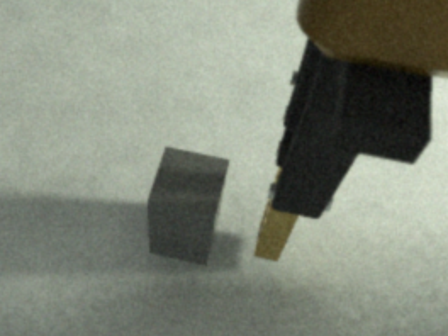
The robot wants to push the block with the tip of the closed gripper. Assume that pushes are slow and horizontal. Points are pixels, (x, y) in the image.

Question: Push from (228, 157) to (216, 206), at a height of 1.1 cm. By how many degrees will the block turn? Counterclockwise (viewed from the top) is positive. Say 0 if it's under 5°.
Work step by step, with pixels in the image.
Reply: In the image, it goes mostly down.
The center of mass is at (187, 209). Projected to the push's height, it's at (186, 220).
The push's line passes right of the center of mass.
Pushing down, right of the center of mass, turns it clockwise.
Answer: -23
